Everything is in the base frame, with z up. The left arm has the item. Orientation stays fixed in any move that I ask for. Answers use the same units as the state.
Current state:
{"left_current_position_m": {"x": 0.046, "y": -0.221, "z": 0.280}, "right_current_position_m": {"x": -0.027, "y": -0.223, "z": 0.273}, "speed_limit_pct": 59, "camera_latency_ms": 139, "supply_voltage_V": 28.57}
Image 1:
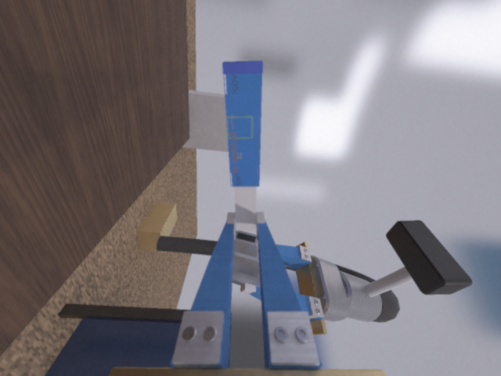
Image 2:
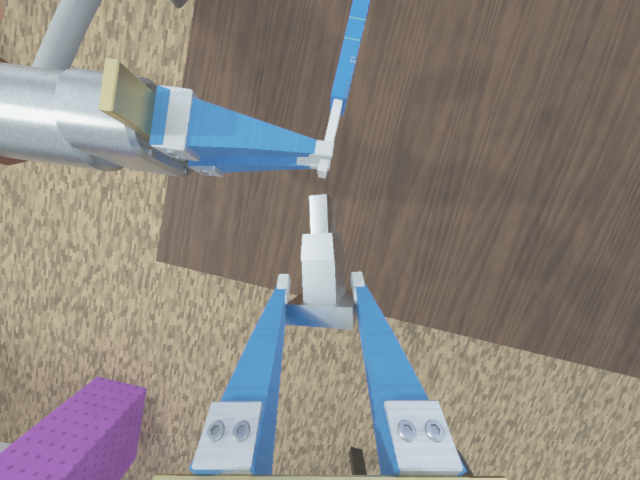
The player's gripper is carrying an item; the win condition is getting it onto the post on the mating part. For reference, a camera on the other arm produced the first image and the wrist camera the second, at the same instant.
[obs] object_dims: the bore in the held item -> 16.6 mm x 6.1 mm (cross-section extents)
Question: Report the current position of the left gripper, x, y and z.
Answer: {"x": 0.046, "y": -0.221, "z": 0.280}
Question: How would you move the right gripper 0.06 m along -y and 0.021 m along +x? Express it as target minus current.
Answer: {"x": 0.021, "y": -0.060, "z": 0.000}
